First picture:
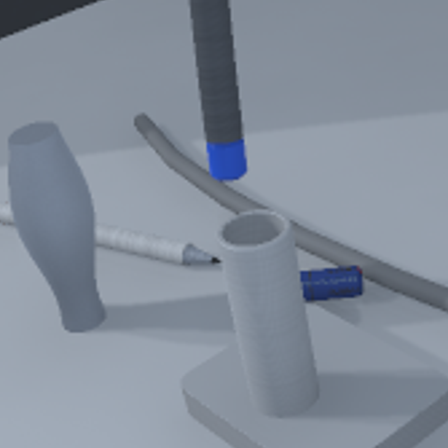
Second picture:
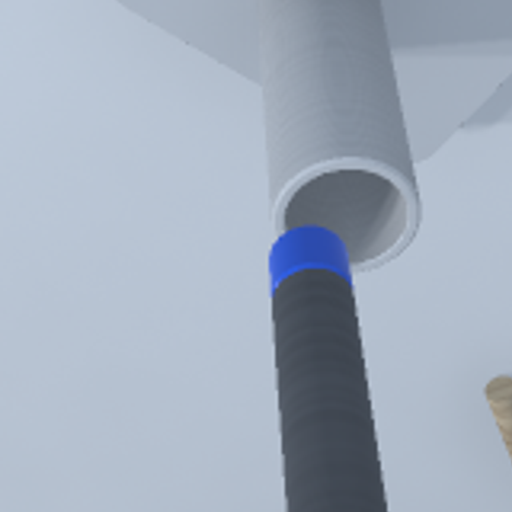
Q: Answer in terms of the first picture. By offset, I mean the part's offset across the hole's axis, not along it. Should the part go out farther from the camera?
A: No
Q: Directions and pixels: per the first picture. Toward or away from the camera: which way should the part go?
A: Toward the camera
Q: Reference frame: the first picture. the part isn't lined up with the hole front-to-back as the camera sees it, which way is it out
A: back, away from the camera
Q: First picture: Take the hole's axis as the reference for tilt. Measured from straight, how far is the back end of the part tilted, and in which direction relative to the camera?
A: 7°, away from the camera
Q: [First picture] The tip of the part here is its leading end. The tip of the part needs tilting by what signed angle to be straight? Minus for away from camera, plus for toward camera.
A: -7°
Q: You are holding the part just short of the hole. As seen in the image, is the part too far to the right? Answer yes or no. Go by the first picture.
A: No
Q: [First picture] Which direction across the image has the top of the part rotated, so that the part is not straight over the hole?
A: Right
